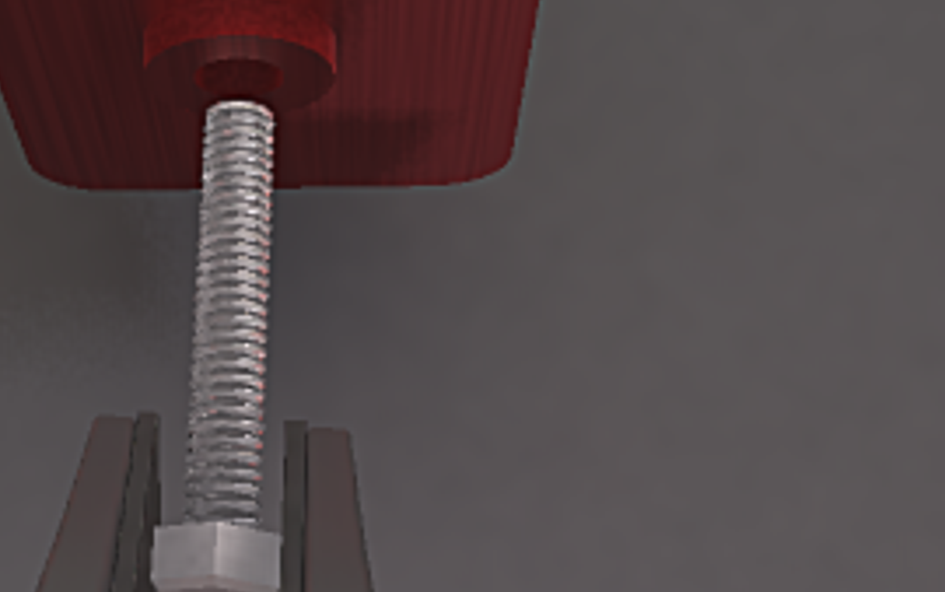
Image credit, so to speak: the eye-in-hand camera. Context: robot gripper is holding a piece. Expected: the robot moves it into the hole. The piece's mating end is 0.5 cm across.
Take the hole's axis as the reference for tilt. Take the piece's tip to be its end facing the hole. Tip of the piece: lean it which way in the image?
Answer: Left
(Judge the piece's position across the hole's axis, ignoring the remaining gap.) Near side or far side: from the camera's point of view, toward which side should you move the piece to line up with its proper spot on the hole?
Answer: Near side
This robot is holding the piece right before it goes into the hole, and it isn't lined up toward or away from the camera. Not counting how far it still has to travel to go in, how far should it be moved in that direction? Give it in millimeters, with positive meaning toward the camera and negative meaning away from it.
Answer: +2.2 mm
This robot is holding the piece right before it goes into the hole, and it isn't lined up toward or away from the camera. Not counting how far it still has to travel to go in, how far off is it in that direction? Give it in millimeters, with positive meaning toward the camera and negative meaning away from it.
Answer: -2.2 mm
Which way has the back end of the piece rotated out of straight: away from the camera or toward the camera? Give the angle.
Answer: Toward the camera, 2°
